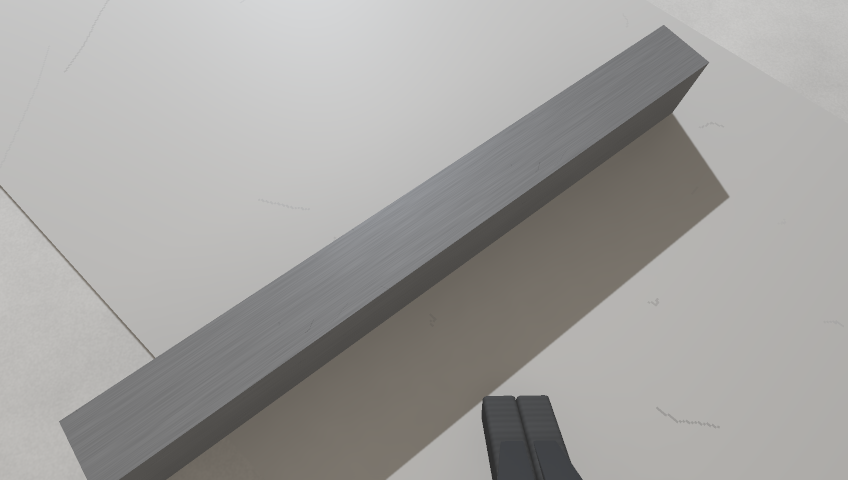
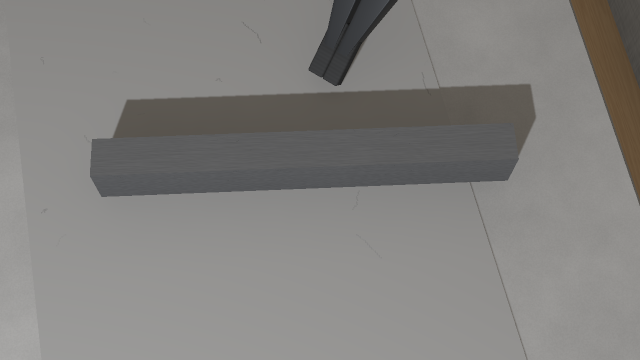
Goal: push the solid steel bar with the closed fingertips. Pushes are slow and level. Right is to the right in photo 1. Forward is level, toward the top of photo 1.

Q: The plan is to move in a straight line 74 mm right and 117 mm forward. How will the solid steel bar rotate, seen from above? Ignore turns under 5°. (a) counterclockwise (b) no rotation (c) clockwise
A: b

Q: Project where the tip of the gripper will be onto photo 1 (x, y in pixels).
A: (697, 66)

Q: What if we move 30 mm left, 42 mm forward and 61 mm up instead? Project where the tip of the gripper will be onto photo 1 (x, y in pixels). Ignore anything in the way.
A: (403, 138)

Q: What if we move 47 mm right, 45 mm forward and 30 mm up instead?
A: (710, 206)

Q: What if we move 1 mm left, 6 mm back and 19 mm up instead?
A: (525, 423)
